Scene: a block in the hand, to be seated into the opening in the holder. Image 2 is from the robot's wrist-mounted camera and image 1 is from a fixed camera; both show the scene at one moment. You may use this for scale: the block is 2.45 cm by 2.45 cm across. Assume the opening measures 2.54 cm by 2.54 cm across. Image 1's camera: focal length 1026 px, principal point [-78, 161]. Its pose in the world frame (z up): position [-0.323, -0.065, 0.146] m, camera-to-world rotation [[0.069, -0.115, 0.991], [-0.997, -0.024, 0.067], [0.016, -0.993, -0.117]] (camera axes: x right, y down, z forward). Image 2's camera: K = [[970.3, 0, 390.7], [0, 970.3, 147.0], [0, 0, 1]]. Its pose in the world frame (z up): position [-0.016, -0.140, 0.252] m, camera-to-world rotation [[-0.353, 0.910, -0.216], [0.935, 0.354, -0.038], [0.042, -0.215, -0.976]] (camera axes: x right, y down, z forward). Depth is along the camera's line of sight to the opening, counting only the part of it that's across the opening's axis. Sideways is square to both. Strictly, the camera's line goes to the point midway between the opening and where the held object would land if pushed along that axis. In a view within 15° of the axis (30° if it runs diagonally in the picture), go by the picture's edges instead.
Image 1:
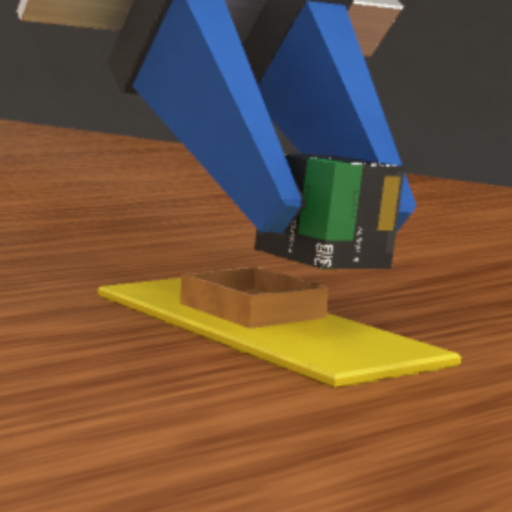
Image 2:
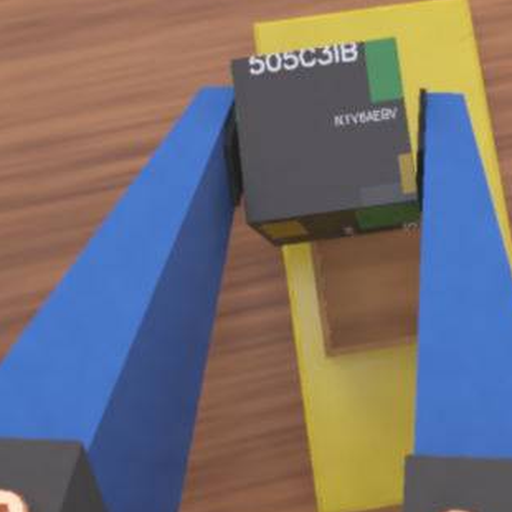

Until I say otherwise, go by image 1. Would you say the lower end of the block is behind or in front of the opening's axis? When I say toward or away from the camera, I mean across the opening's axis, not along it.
in front
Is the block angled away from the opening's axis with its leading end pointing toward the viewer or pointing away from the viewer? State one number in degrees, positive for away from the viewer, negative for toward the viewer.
-2
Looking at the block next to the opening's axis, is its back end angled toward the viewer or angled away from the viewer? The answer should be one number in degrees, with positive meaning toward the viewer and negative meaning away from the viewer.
-2
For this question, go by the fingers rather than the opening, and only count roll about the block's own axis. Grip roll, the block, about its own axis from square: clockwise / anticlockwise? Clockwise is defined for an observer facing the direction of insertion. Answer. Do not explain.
anticlockwise
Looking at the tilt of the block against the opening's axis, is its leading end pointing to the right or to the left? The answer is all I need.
left
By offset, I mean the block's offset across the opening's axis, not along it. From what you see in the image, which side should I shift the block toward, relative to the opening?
The left
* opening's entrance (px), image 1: [253, 280]
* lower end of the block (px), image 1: [321, 259]
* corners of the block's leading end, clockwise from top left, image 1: [253, 249], [320, 250], [391, 269], [322, 269]
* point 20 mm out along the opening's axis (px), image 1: [257, 210]
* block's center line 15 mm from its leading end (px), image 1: [328, 204]
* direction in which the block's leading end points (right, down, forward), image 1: [-0.09, 0.99, 0.10]
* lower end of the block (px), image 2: [338, 166]
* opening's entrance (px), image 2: [392, 265]
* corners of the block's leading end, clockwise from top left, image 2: [260, 107], [400, 88], [419, 227], [275, 247]
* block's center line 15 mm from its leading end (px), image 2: [330, 147]
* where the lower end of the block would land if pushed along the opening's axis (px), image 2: [339, 176]
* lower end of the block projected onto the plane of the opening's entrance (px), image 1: [319, 291]
